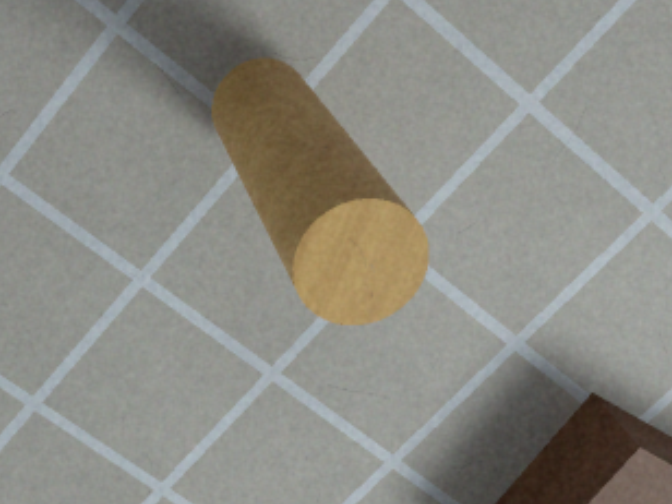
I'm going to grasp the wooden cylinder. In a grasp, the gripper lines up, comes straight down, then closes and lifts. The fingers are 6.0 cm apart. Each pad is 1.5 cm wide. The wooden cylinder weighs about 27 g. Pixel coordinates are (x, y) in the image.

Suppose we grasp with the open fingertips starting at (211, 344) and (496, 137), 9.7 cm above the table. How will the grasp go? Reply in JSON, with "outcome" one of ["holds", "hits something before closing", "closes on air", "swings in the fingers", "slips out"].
{"outcome": "holds"}
